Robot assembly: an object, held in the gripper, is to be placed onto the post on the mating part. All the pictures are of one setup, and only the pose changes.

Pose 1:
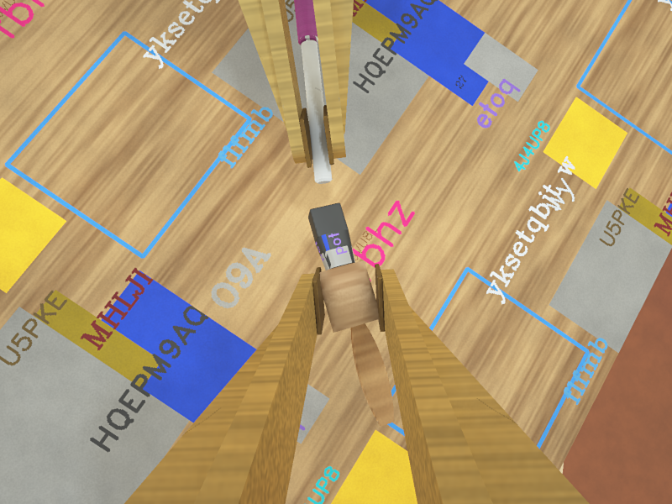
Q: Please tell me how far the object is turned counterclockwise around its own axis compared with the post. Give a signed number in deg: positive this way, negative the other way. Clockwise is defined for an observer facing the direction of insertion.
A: -12.9
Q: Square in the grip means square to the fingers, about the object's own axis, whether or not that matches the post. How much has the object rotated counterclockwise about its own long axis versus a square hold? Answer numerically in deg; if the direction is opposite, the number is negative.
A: -12.9
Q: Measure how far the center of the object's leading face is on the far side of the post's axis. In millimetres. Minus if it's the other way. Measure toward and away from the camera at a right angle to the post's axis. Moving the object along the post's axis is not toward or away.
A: 2.1
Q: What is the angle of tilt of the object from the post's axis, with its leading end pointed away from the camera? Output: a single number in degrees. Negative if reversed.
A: 1.1
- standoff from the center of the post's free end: 9.8 mm

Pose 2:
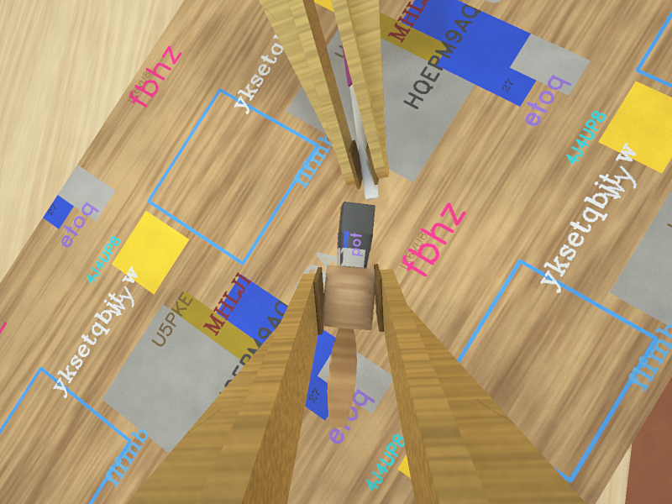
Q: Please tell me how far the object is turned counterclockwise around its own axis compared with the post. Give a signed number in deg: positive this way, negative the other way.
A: -22.5
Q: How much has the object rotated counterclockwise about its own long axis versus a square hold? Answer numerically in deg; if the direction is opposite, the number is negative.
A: -8.5
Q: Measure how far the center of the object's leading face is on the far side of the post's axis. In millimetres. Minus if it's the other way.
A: -34.3
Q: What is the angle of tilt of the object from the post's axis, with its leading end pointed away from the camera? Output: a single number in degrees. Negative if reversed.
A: -3.6
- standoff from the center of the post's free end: 13.1 mm
